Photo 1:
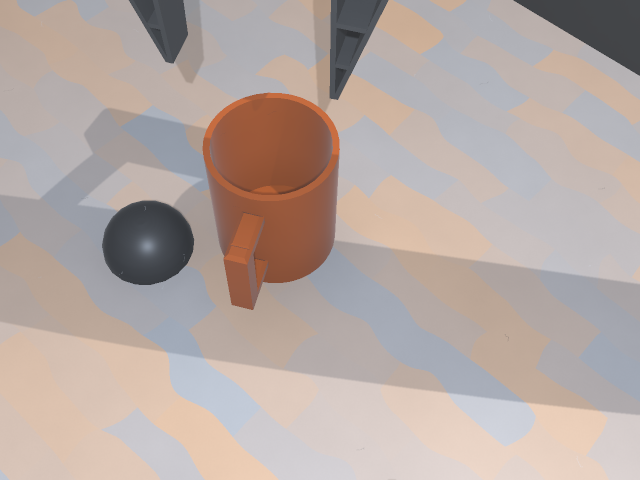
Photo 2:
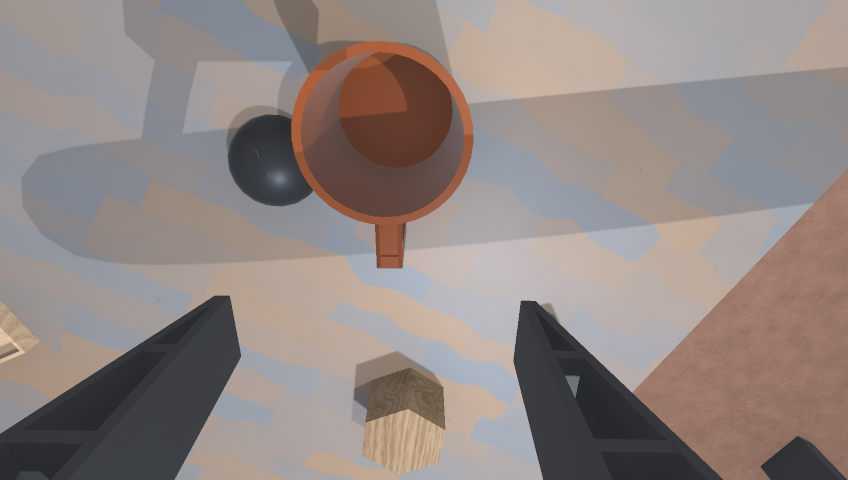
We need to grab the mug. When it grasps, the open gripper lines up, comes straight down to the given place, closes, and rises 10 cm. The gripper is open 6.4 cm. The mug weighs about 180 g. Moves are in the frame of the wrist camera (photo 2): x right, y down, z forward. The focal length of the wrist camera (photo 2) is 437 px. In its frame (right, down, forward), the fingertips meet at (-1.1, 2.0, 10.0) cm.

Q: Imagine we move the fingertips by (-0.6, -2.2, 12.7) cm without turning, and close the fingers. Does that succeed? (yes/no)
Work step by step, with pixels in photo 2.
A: Open fingertips: (330, 235) and (454, 237)
Their height above the table: 4.1 cm
Way in: clear.
The fingers overlap it by 2.9 cm from their tips.
Width at the pads: 1.1 cm
Once gripped, the pads press on it head-on.
Weight: about 180 g
Center of mass: (391, 134), 5.0 cm horizontally from the middle of where it's gripped
The pads can hold that.
Answer: yes
